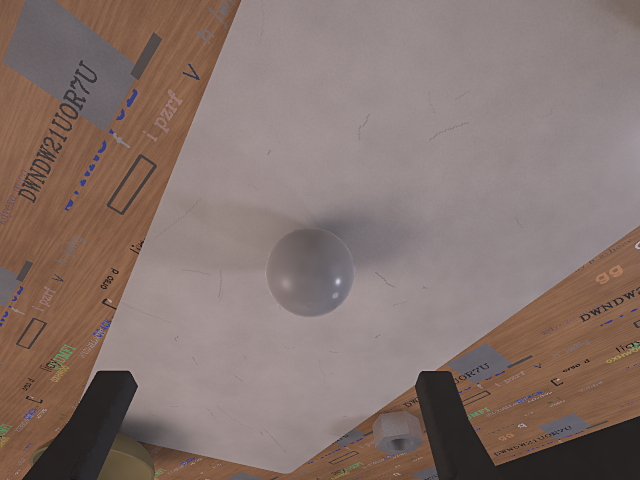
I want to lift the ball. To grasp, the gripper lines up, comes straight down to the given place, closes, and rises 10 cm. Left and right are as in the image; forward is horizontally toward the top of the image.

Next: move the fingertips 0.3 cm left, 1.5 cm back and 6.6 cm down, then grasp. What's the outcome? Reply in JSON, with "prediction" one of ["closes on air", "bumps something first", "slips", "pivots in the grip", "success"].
{"prediction": "success"}
